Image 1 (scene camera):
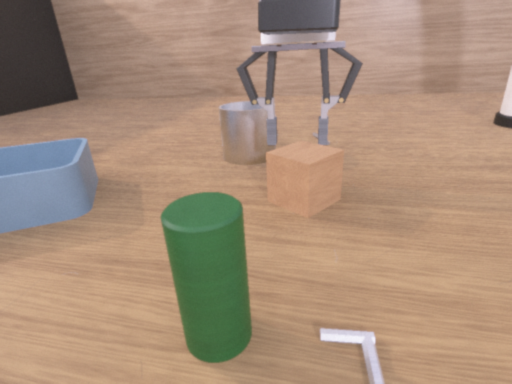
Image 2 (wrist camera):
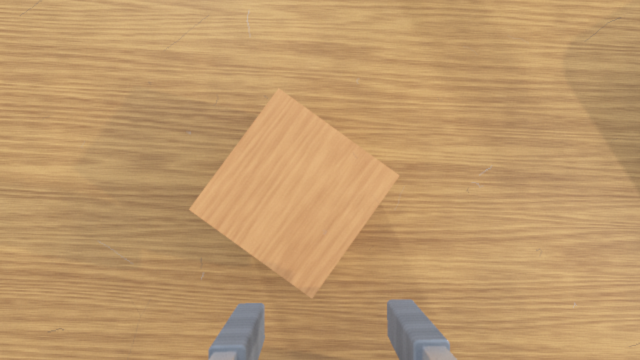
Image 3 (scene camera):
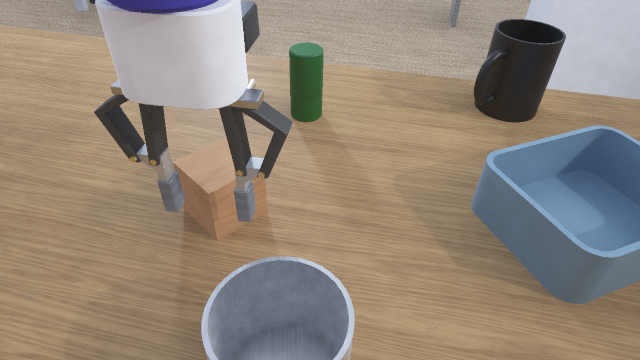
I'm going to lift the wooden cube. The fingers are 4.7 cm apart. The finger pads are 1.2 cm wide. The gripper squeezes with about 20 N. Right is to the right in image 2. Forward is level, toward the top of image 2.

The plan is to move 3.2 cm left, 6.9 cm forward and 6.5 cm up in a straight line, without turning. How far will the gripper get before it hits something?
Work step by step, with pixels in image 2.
Path of the gripper's tip: (326, 320) to (143, 75)
Height above the table: 4.8 cm to 11.3 cm
Nothing is in the way.
Answer: All the way
